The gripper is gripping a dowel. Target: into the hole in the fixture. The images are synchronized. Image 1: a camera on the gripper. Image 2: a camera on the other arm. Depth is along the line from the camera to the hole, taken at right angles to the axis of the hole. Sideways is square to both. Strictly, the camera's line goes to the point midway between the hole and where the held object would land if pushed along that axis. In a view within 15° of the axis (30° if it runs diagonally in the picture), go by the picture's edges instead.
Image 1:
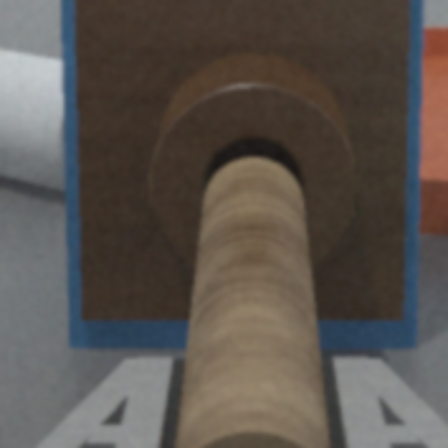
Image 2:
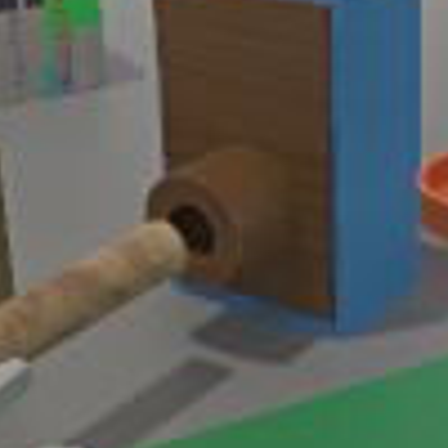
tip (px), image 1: [253, 206]
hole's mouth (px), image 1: [253, 187]
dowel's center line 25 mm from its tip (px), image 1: [253, 268]
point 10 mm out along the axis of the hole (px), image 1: [253, 208]
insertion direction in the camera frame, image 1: [0.00, -0.20, 0.98]
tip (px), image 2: [164, 248]
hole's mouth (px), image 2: [190, 233]
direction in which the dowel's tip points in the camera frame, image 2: [0.56, -0.35, 0.75]
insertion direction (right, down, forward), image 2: [0.56, -0.35, 0.75]
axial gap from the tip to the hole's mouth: 9 mm
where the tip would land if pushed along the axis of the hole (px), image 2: [190, 233]
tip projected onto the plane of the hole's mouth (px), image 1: [253, 187]
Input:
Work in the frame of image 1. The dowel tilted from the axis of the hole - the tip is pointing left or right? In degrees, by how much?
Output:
0°
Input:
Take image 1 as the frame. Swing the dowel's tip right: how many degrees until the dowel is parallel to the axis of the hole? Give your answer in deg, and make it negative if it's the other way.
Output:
0
